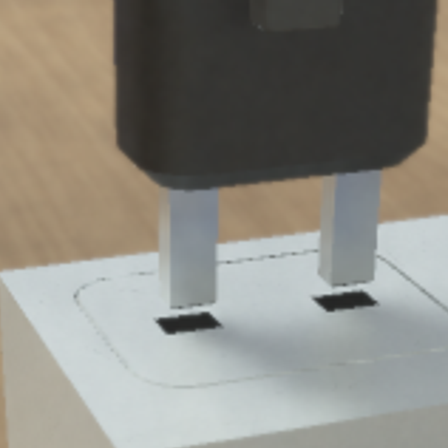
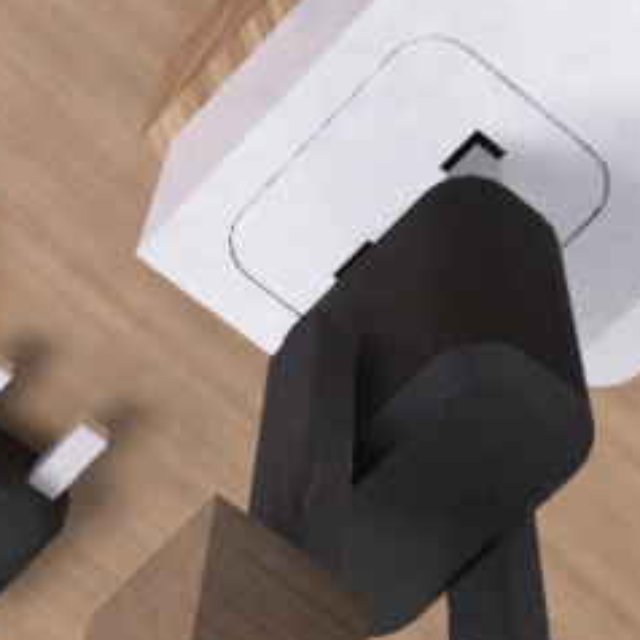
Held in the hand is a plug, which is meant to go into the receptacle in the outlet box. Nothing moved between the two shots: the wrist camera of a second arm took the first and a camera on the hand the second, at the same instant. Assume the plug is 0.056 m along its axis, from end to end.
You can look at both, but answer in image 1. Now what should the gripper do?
It's lined up and straight, so push it straight in.

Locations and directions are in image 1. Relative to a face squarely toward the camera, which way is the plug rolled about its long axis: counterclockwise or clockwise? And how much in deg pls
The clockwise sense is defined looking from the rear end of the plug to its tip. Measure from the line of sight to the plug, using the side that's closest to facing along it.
23° counterclockwise
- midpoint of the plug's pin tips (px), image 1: (268, 291)
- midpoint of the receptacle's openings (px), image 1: (267, 311)
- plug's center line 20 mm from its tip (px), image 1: (272, 139)
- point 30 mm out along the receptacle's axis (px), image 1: (274, 80)
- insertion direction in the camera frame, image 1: [-0.01, 0.85, 0.52]
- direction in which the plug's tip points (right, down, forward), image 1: [-0.01, 0.85, 0.52]
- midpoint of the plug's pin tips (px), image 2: (416, 222)
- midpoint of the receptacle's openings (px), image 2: (417, 215)
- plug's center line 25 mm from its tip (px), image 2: (418, 331)
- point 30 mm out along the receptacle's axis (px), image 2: (420, 345)
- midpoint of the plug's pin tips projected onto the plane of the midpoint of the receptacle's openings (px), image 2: (416, 212)
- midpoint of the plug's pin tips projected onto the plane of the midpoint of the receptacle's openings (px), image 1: (267, 310)
